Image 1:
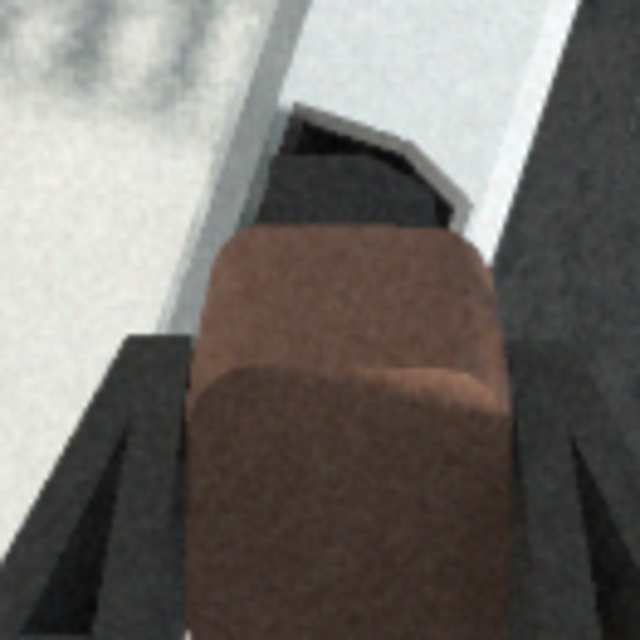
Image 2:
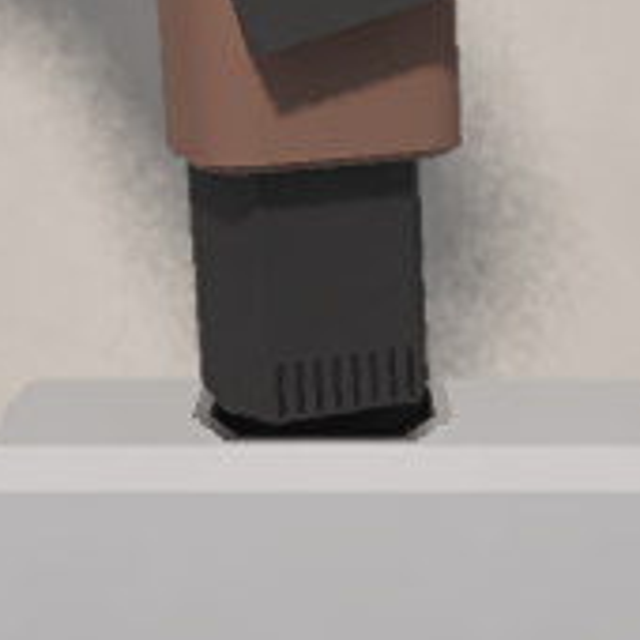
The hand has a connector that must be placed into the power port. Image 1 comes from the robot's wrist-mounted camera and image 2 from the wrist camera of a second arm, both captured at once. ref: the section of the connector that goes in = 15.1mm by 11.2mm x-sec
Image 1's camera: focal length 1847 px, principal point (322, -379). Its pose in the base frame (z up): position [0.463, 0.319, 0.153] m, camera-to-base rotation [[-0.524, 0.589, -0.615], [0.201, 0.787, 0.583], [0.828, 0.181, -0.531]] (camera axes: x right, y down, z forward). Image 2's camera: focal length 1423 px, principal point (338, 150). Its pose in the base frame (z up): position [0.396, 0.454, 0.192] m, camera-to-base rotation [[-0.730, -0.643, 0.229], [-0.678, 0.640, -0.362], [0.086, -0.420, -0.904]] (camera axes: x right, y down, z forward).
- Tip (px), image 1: (350, 260)
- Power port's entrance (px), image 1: (349, 254)
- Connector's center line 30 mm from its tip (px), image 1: (348, 475)
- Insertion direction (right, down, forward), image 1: [0.01, 0.01, 1.00]
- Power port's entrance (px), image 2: (322, 410)
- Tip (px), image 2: (323, 392)
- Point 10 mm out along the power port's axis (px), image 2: (322, 270)
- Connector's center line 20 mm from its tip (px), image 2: (307, 108)
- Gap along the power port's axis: 1.4 mm
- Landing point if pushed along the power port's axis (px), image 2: (323, 411)
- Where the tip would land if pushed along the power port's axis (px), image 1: (350, 254)

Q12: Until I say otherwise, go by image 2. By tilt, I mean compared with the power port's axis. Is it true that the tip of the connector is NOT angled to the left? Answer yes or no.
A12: yes

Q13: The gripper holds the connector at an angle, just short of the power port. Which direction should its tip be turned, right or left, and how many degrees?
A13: Left, 3 degrees

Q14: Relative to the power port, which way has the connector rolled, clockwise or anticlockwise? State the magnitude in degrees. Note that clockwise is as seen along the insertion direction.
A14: Anticlockwise, 18 degrees

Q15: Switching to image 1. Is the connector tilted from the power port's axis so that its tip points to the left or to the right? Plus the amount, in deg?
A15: Right, 1 degree
